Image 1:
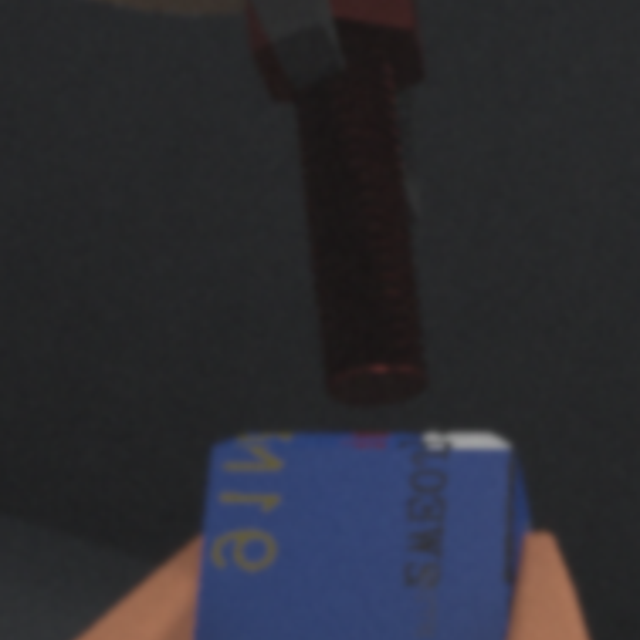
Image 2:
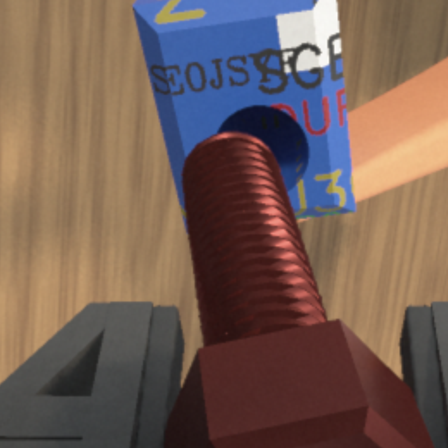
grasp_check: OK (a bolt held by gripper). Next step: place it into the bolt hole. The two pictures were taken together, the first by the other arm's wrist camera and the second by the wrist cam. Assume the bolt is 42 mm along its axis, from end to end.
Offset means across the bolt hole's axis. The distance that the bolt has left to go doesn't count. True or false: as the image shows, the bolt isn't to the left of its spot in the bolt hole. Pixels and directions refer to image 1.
True

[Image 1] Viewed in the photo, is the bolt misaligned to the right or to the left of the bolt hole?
Right

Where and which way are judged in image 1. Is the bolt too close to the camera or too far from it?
Too far

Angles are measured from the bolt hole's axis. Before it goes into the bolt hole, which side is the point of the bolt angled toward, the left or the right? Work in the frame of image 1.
It's angled toward the right.

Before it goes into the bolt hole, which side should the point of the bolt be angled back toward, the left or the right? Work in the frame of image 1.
It should be angled back toward the left.

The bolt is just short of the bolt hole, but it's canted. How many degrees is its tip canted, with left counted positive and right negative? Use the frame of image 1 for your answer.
-10.2°

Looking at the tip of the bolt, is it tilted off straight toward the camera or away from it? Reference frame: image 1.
Away

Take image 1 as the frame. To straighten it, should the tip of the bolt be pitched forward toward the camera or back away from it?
The tip should be pitched forward toward the camera.
